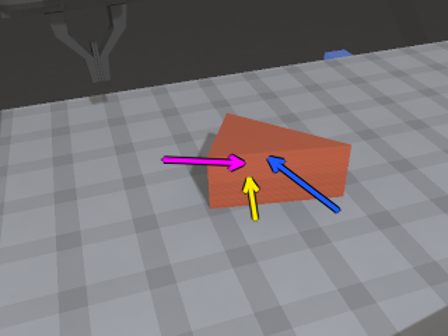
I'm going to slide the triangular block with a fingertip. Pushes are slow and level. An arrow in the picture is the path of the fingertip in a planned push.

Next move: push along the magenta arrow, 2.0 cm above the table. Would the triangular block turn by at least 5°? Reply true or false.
false
